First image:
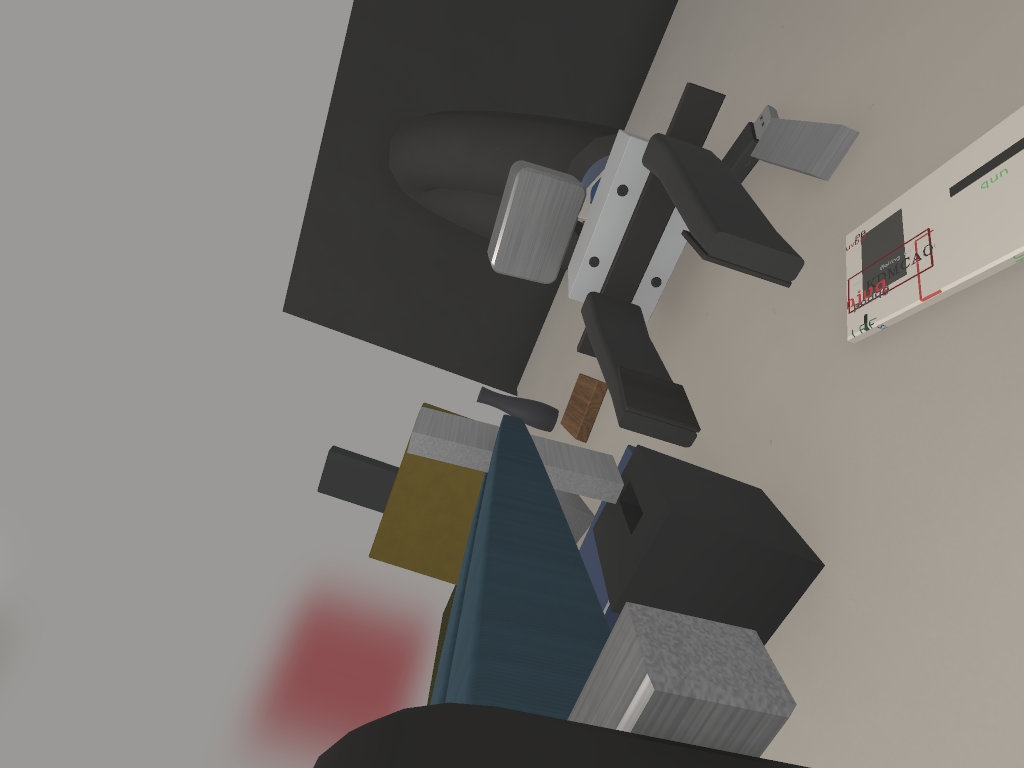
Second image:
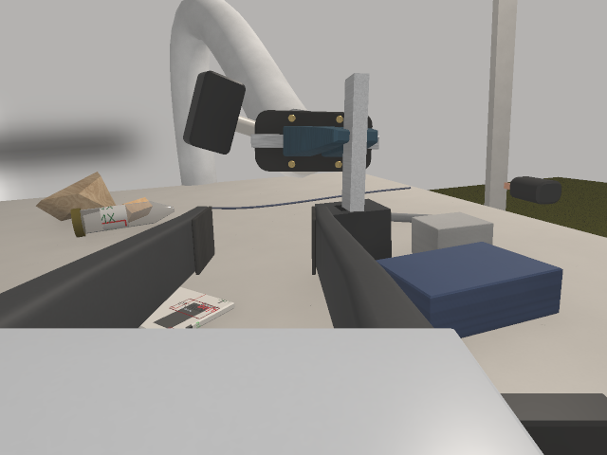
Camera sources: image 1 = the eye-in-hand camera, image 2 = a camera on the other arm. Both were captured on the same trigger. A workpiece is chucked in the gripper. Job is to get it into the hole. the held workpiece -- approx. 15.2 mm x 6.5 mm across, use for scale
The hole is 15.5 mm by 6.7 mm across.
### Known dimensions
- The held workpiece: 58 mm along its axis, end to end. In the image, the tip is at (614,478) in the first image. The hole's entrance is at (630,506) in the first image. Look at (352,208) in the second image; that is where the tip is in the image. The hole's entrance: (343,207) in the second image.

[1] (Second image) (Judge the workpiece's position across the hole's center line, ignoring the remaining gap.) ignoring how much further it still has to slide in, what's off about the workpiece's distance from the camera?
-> it's too close
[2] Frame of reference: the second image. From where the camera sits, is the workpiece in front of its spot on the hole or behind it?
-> in front
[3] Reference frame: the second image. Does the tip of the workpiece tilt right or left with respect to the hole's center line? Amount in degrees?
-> Left, 4.2°
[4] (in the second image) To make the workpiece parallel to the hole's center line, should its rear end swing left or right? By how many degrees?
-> Left, 4.2°
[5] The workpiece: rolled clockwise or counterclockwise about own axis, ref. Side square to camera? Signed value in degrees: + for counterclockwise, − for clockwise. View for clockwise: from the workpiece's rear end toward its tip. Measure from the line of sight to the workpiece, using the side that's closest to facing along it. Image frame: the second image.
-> 15.7
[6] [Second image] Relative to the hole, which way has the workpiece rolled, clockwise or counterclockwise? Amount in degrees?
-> Clockwise, 1.2°
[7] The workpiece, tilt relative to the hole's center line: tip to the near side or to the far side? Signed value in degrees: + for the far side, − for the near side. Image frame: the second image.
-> -2.9
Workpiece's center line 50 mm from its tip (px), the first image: (442,435)
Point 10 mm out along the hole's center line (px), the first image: (595,494)
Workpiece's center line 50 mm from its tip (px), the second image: (356,95)
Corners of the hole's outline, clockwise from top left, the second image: (333,205), (346,204), (355,209), (341,211)
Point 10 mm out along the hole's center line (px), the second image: (343,187)
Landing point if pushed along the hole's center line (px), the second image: (352,212)
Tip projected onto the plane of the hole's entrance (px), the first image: (619,480)
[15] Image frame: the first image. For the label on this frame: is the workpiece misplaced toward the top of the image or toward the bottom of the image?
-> Top
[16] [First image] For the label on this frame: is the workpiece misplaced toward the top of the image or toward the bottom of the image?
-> Top
